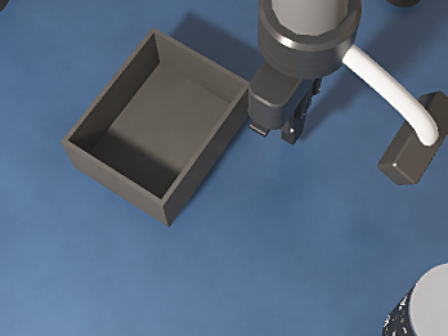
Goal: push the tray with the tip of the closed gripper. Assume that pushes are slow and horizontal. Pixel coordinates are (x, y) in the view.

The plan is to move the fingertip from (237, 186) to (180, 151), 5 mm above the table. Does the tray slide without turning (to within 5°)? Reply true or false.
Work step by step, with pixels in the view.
In the view, it goes mostly left.
The center of mass is at (161, 129). Projected to the push's height, it's at (163, 137).
The push's line passes through the center of mass.
Pushing left, through the center of mass, slides it with almost no turn.
Answer: true
